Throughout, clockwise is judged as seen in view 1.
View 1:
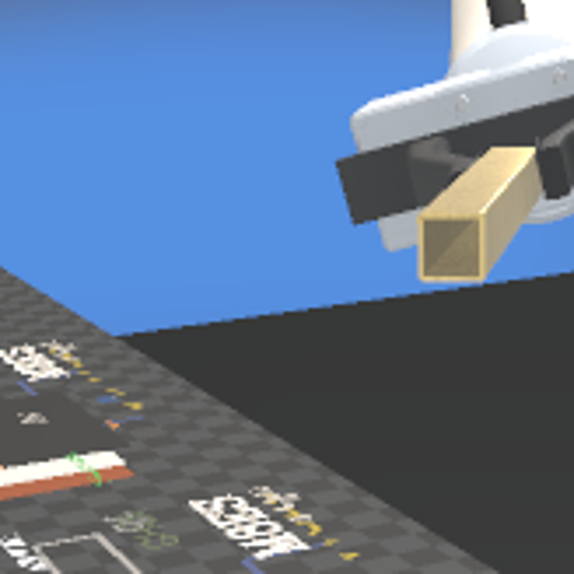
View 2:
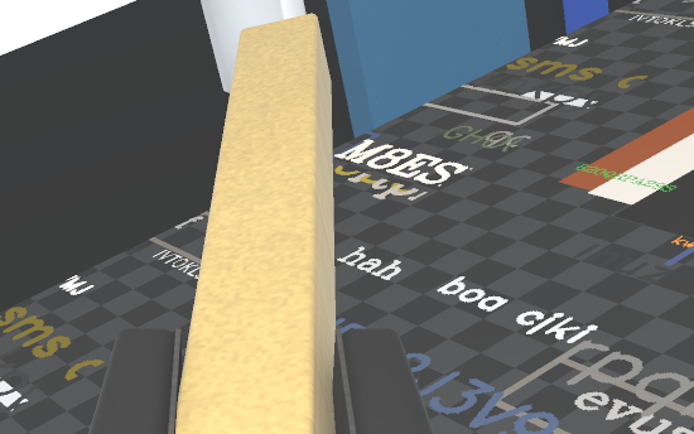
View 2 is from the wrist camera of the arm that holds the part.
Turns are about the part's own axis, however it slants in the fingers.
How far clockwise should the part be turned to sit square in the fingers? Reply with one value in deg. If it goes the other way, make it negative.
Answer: -14
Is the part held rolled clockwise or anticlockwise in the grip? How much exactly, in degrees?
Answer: 14° clockwise
